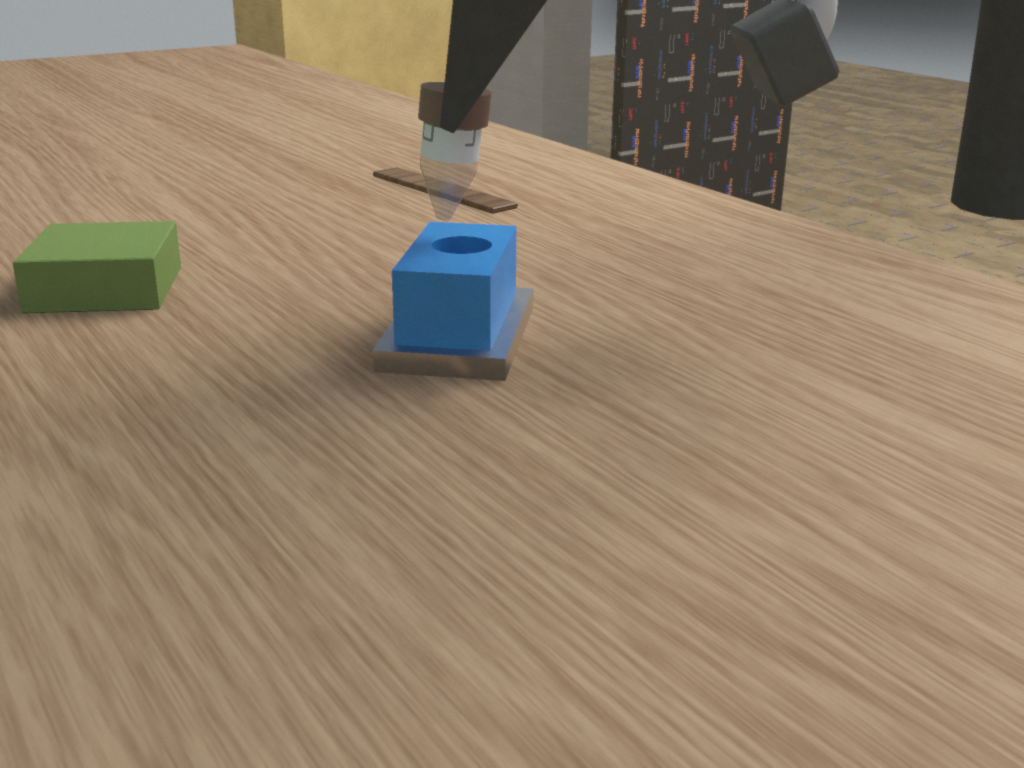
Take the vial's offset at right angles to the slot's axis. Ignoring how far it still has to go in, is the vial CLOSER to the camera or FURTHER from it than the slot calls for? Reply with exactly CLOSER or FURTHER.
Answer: FURTHER

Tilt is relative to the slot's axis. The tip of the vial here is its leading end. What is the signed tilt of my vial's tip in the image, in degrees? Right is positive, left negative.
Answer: -6°

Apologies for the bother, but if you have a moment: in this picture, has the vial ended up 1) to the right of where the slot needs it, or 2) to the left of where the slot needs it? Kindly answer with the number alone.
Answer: 2
